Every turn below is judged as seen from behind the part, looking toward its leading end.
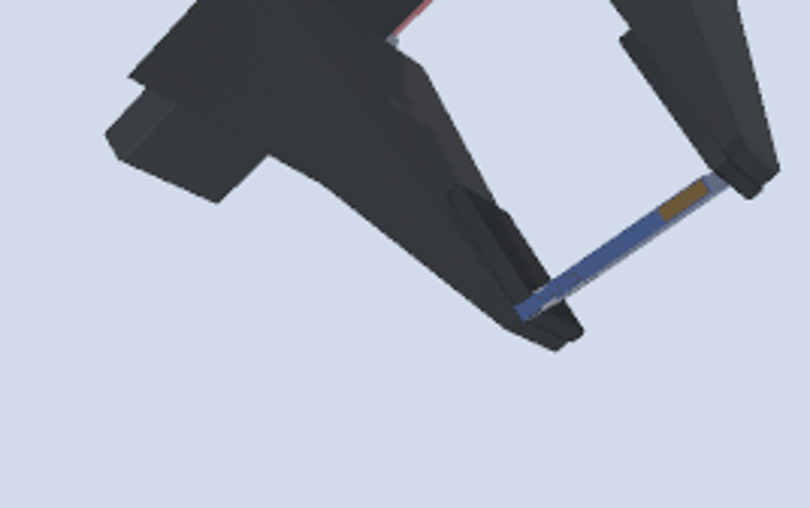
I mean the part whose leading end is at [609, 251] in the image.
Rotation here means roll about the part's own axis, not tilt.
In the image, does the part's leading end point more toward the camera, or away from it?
Toward

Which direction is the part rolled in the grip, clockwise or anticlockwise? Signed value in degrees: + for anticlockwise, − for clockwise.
5
